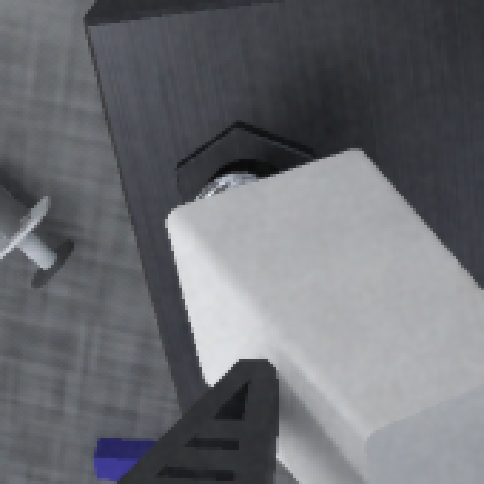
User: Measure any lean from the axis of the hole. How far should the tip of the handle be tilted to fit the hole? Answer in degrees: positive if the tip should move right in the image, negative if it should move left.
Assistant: +24.5°
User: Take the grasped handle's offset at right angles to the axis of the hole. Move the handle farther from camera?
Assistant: No
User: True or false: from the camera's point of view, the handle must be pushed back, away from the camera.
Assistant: False
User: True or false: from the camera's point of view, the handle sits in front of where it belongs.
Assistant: False
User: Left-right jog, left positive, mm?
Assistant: -2.7 mm
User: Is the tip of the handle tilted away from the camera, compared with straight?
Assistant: Yes
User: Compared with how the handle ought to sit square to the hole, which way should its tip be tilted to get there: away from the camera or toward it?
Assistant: Toward it
